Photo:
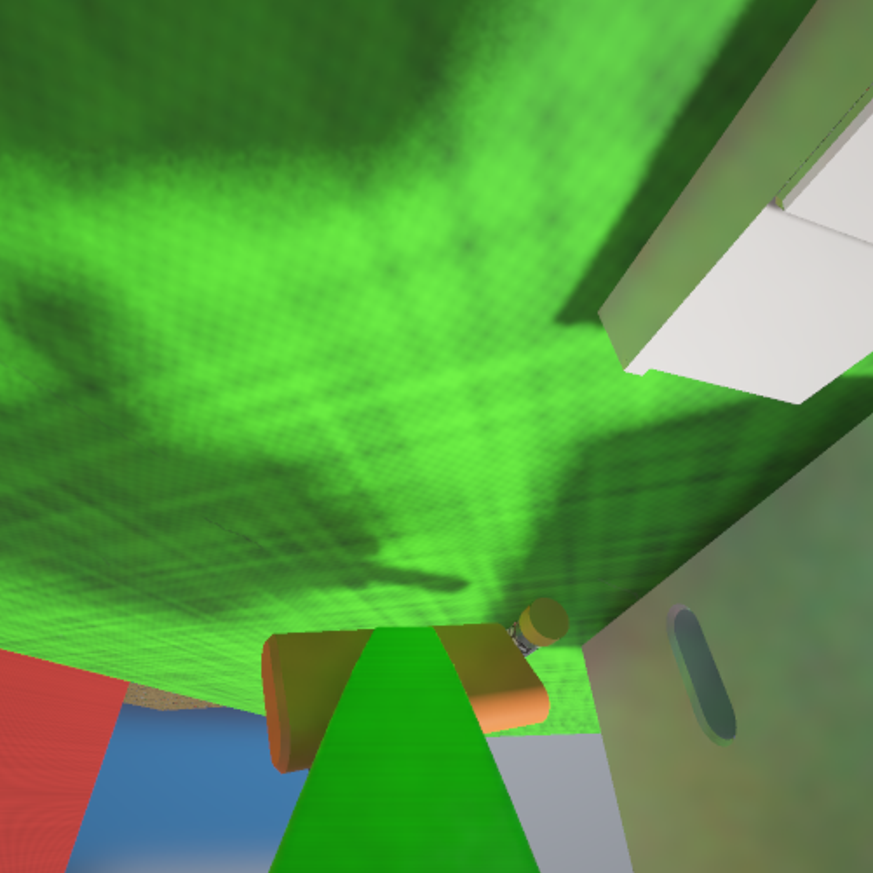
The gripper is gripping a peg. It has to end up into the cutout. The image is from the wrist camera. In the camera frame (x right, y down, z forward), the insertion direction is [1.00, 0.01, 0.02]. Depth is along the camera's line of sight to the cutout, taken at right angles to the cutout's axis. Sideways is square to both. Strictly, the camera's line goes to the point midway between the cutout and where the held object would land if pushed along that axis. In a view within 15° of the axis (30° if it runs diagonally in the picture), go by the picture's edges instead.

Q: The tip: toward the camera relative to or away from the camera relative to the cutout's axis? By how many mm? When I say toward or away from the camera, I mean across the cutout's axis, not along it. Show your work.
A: Tip at [517, 668], cutout at [697, 669]
Gap along the axis ≈ 29.6 mm
Pushed straight in, it lands at [662, 669]
Its miss has a component of 34.7 px away from the camera
Scale that way ≈ 3.08 px/mm
Offset = 34.7 / 3.08 = 11.3 mm
Answer: Away, 11.3 mm
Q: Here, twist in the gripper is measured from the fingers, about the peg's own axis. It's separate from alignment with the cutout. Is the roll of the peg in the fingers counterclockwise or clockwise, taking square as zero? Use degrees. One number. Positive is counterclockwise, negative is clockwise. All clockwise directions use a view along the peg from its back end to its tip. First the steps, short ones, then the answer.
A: Across its tip, its midline runs from [493, 632] to [546, 711]
Square in the fingers, that would run from [492, 633] to [547, 709]
So it's rolled about 3° clockwise
Answer: -3
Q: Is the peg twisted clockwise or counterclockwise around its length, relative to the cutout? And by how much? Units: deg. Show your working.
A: Across its tip, its midline runs from [493, 632] to [546, 711]
Matched to the cutout, that would run from [503, 622] to [533, 720]
So it's rolled about 25° counterclockwise
Answer: Counterclockwise, 25 degrees
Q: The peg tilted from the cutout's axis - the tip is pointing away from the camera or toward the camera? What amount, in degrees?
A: Away, 28 degrees
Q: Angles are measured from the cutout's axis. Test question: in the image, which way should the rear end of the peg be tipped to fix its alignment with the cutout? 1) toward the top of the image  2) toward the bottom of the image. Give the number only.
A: 1
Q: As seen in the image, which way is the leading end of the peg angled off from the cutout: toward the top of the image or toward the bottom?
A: top
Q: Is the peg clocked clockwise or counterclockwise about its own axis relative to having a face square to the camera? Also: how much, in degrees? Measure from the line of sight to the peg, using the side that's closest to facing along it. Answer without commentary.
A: Counterclockwise, 34 degrees
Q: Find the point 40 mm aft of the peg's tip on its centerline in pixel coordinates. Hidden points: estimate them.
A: [329, 690]
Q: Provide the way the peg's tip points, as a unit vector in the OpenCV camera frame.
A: [0.88, 0.12, 0.47]
